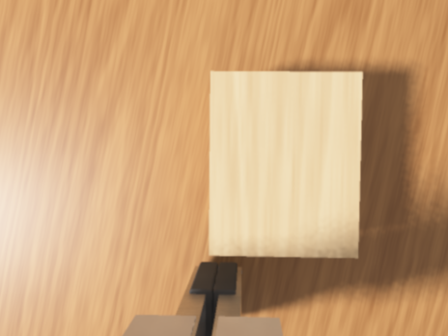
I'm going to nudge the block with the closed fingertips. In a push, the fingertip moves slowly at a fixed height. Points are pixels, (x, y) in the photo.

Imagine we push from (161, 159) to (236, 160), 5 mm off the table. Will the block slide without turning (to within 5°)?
Yes
